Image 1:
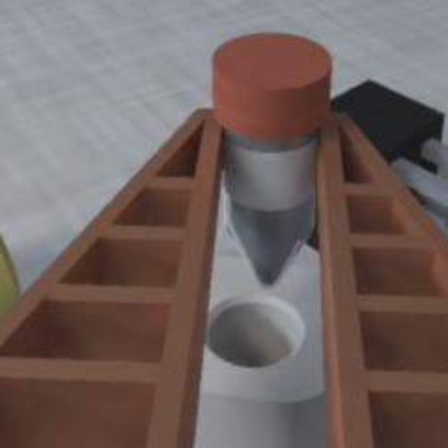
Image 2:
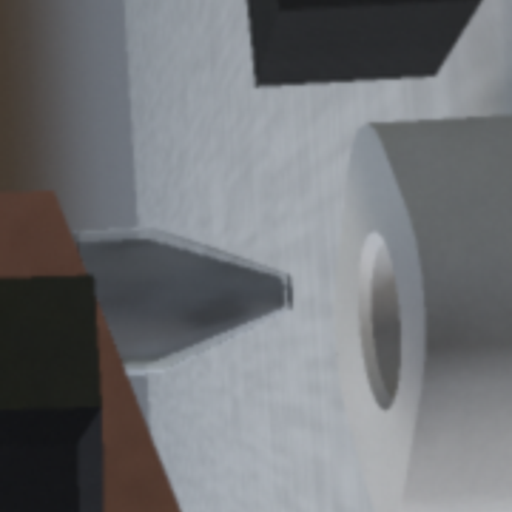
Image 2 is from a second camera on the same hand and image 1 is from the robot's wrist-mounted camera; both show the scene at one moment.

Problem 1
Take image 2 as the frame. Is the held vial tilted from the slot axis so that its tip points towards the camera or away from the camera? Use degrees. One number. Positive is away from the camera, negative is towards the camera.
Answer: +0.2
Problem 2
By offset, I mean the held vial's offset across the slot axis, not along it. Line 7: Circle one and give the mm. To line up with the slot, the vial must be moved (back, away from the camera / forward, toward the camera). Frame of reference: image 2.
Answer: Forward, toward the camera, 1.0 mm
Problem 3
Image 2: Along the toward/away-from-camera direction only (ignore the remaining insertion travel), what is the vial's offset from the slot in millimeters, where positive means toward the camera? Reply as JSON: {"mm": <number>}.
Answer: {"mm": -1.0}
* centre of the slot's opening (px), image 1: [253, 329]
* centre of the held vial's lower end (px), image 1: [268, 282]
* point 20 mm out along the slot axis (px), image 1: [254, 241]
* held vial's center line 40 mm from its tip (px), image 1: [271, 84]
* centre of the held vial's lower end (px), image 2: [289, 292]
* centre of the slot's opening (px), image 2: [378, 321]
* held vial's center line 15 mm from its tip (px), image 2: [145, 300]
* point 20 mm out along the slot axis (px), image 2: [184, 331]
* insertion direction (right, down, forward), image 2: [1.00, -0.06, -0.03]
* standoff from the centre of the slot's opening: 8.7 mm
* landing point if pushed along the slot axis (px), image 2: [374, 287]
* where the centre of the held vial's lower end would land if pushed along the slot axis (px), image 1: [267, 318]
